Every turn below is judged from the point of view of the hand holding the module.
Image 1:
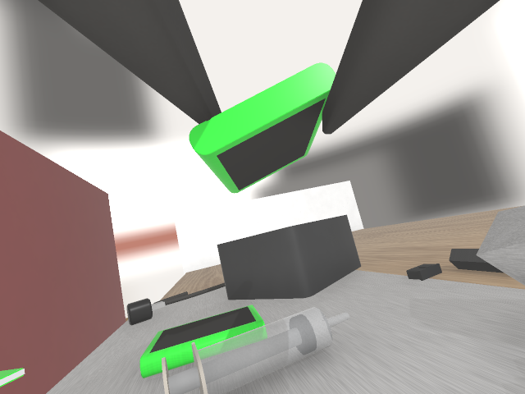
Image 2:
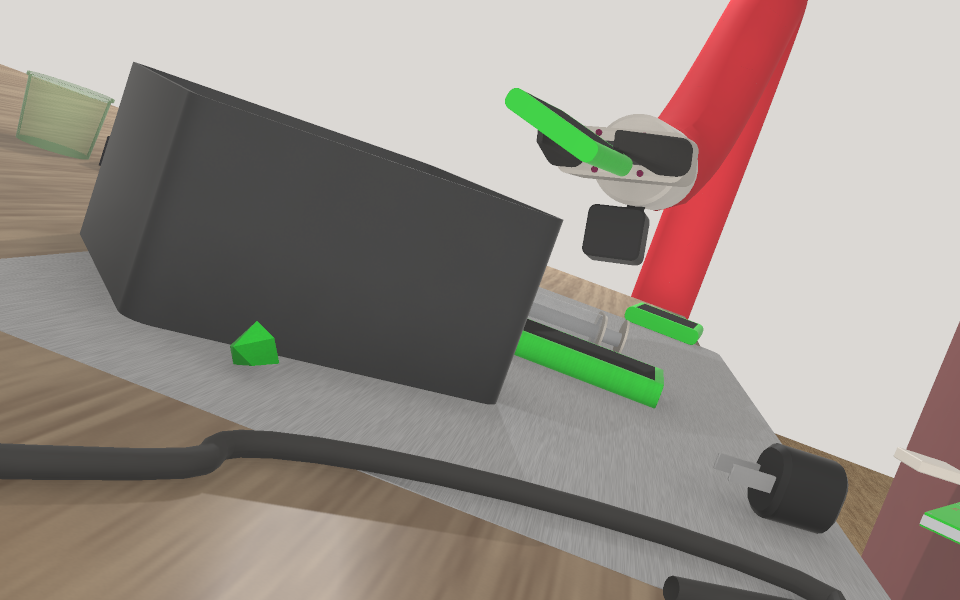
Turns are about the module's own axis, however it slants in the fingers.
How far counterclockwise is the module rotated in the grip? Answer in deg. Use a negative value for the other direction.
29

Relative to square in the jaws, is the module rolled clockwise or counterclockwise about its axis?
Counterclockwise
